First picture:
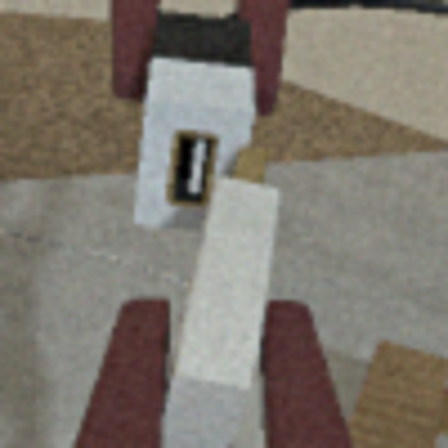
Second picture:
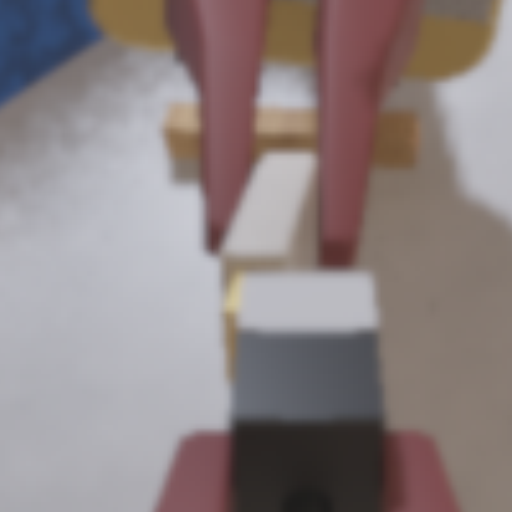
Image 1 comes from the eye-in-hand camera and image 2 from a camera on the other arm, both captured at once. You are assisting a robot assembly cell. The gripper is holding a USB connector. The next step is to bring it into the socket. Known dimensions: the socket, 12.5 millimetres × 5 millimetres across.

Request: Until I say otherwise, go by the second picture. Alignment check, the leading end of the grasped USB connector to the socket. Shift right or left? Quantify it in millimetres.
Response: Right, 8.7 mm
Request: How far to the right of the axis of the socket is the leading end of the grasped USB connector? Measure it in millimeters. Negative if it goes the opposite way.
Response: -8.7
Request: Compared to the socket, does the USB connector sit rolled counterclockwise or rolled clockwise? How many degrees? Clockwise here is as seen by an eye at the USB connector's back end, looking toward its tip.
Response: Clockwise, 2°
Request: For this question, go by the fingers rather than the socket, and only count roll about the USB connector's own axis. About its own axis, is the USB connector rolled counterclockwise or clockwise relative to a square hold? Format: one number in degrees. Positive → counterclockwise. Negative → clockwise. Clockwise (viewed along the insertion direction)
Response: -9
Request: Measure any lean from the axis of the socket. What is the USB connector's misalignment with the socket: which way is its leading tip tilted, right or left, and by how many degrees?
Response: Left, 7 degrees
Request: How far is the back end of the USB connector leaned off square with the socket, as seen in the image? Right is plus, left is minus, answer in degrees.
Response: 7°
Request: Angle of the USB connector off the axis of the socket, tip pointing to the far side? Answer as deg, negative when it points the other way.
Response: 0
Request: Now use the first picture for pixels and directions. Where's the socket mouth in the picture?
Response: [191, 170]
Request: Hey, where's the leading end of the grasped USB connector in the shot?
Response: [247, 177]
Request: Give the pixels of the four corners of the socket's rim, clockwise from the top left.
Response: [179, 134], [212, 138], [202, 203], [171, 200]
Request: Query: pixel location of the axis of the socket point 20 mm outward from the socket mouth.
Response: [187, 251]
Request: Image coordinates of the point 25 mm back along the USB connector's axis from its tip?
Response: [228, 282]
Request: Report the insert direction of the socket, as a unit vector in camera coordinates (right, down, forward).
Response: [0.01, -0.49, 0.87]
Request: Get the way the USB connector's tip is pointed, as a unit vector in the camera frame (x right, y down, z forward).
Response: [0.13, -0.49, 0.86]
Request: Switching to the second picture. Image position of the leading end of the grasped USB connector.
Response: [240, 351]
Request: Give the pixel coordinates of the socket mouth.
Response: [307, 354]
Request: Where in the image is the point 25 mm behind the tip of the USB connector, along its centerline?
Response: [269, 264]
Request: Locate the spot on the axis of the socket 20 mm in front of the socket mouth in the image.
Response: [307, 279]
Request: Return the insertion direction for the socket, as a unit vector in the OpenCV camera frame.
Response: [0.00, 0.39, -0.92]
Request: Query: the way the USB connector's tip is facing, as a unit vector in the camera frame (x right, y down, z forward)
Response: [-0.12, 0.37, -0.92]
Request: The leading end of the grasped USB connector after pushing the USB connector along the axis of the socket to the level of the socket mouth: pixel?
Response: [240, 353]
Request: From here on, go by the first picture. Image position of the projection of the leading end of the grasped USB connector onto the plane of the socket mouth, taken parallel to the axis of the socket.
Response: [247, 176]
